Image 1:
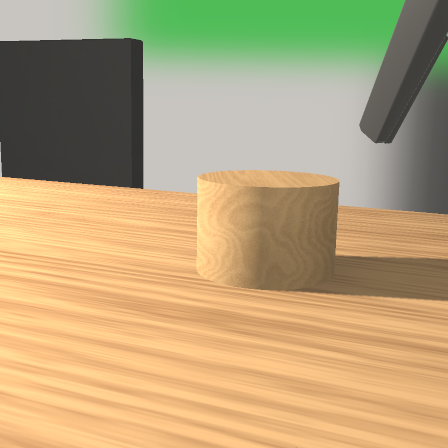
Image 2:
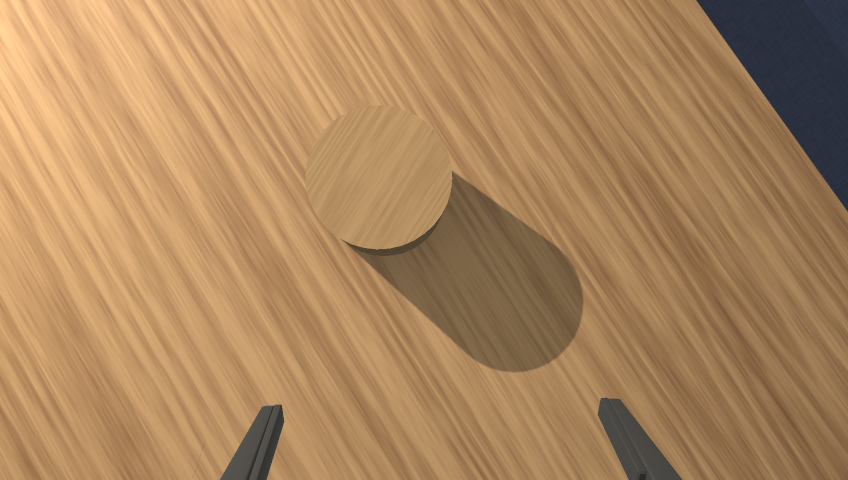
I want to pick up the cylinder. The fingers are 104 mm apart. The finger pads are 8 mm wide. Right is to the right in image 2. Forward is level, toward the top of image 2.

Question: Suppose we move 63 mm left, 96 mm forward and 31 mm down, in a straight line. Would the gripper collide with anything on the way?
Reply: Yes.

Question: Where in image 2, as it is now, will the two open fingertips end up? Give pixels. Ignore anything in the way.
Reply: (154, 151) and (410, 149)

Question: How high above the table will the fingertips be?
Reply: 29 mm

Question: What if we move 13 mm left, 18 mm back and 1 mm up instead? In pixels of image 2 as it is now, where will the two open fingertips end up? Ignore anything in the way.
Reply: (240, 471) and (562, 463)

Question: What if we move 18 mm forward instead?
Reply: (285, 355) and (596, 349)

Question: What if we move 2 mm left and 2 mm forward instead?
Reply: (278, 405) and (593, 398)

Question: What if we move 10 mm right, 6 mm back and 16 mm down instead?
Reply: (321, 419) and (609, 412)

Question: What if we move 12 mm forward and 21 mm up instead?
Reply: (266, 386) and (623, 379)

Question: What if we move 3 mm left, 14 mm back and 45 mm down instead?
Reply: (301, 420) and (551, 415)

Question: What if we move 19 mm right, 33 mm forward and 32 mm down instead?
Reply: (355, 307) and (613, 303)

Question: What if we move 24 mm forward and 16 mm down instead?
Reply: (296, 333) and (579, 328)
